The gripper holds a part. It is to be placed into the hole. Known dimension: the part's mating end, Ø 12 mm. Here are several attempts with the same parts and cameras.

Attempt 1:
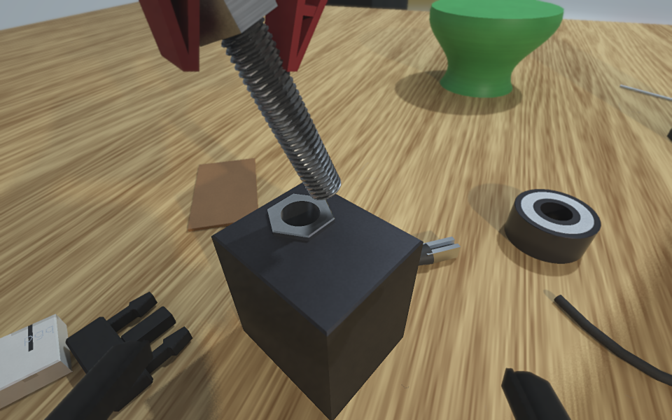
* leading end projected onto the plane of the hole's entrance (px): (326, 204)
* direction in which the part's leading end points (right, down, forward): [0.34, 0.63, 0.70]
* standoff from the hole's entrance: 7 mm

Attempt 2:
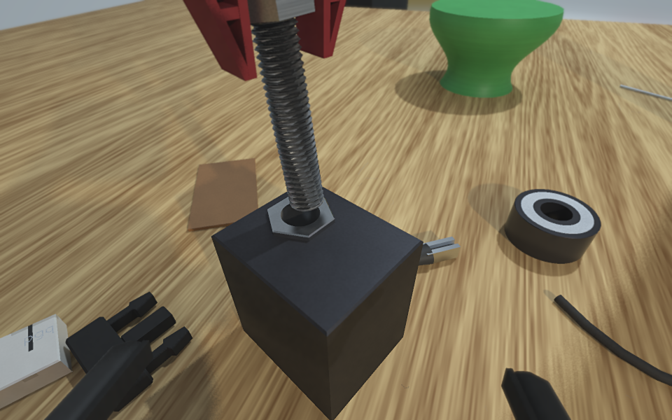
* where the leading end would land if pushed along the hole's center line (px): (307, 210)
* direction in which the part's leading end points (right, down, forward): [0.10, 0.78, 0.61]
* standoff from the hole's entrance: 4 mm

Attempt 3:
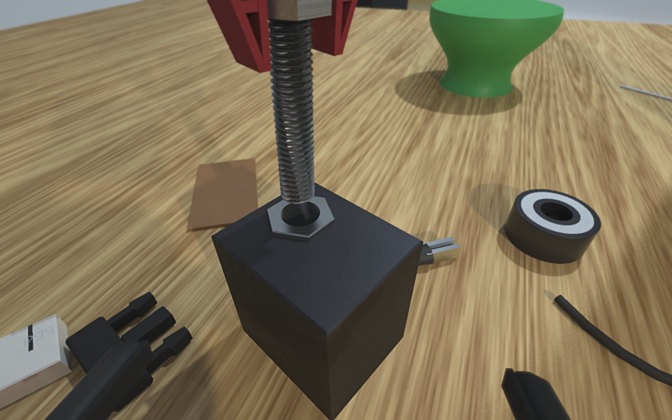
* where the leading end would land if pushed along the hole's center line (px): (298, 202)
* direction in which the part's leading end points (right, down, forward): [-0.03, 0.77, 0.63]
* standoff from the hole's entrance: 4 mm

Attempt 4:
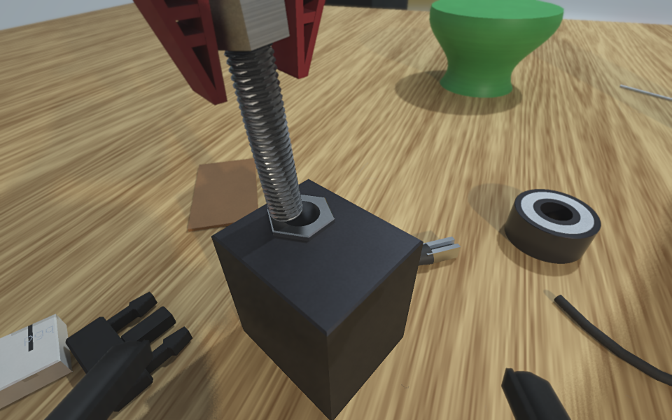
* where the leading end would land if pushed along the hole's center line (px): (286, 211)
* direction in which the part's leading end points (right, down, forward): [0.07, 0.73, 0.68]
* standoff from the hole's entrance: 1 mm

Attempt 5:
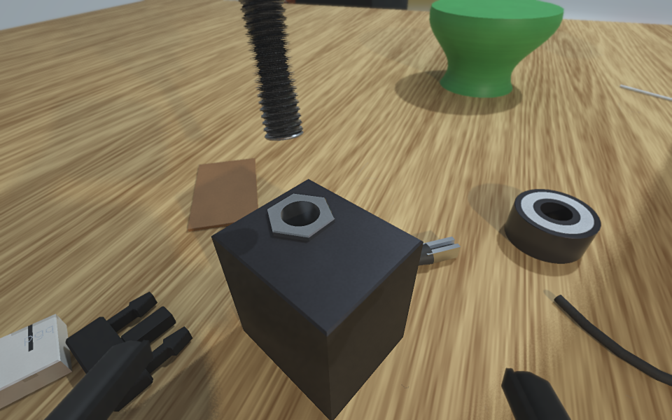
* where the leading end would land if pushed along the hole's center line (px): (293, 206)
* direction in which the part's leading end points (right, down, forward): [0.11, 0.90, 0.41]
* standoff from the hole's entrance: 27 mm

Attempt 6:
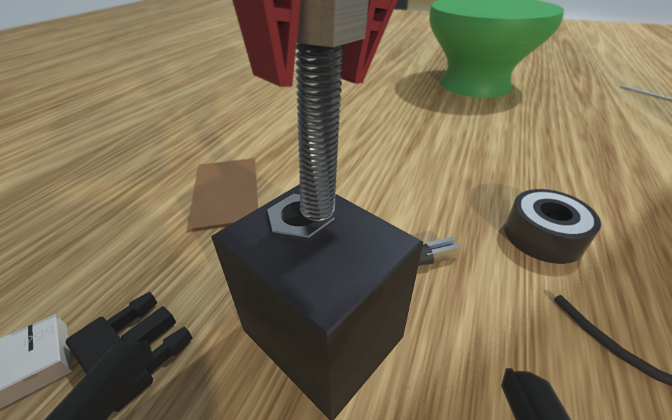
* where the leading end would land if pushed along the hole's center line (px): (317, 211)
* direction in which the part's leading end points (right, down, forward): [-0.04, 0.75, 0.66]
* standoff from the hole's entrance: 1 mm

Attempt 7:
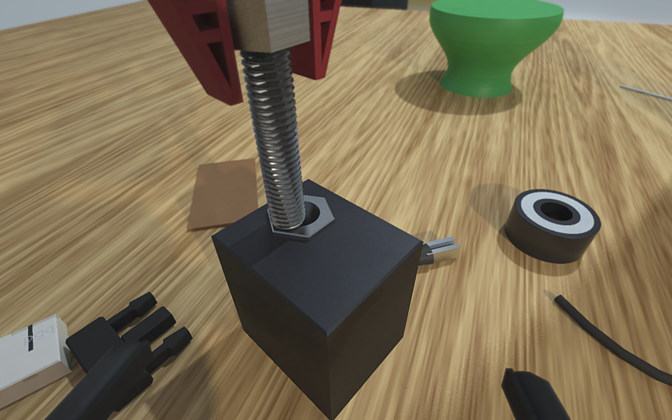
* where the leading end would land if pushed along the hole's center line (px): (288, 220)
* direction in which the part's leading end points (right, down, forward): [0.01, 0.74, 0.67]
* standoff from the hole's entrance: 1 mm

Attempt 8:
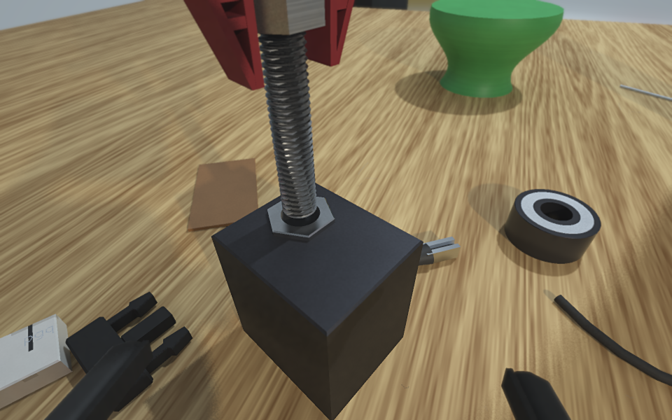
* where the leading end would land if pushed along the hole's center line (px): (300, 213)
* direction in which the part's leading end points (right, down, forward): [0.02, 0.77, 0.64]
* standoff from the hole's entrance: 2 mm
